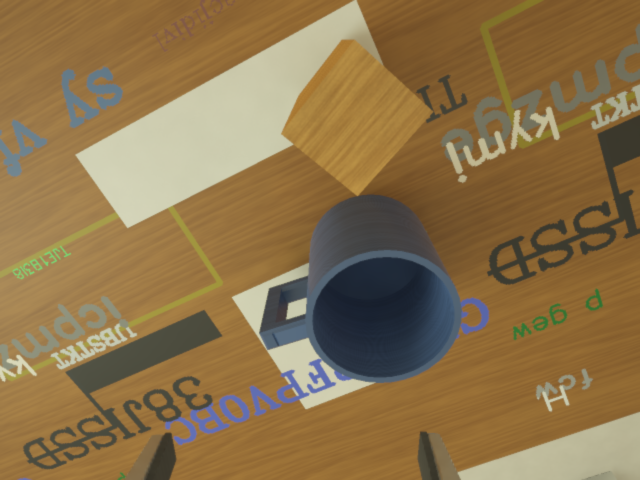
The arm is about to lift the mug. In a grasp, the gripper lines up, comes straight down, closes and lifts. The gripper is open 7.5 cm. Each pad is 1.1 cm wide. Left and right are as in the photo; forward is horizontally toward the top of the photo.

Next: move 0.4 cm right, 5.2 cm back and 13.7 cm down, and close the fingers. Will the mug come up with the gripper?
No

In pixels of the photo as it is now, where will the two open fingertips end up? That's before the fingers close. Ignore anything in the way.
(255, 330) and (376, 329)

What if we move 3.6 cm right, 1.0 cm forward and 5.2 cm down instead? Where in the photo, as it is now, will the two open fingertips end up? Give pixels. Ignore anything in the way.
(300, 323) and (487, 321)

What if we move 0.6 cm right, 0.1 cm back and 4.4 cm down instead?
(223, 357) and (413, 356)

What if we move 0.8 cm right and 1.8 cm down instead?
(213, 404) and (433, 403)
